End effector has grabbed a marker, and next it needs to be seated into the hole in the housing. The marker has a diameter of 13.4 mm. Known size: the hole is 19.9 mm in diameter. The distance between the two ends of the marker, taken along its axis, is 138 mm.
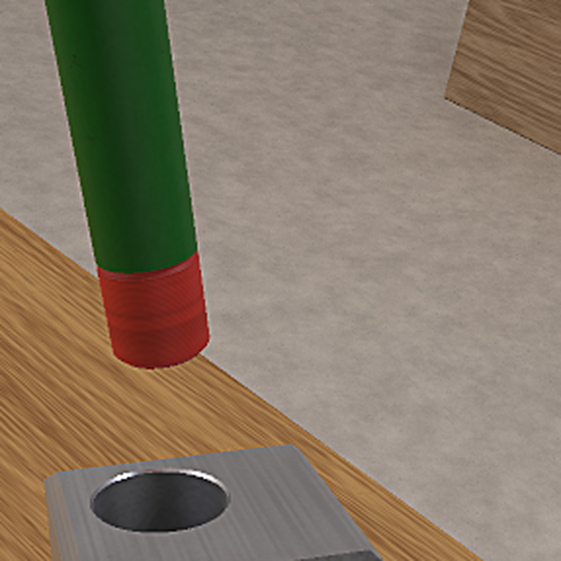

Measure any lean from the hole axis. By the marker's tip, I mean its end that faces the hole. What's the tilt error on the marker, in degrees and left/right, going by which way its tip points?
6° right

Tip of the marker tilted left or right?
Right

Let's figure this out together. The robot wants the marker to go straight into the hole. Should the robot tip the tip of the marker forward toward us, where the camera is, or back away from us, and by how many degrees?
Forward toward us, 6 degrees.

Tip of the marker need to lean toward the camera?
Yes

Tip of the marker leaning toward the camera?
No

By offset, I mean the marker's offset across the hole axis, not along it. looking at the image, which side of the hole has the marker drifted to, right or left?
right
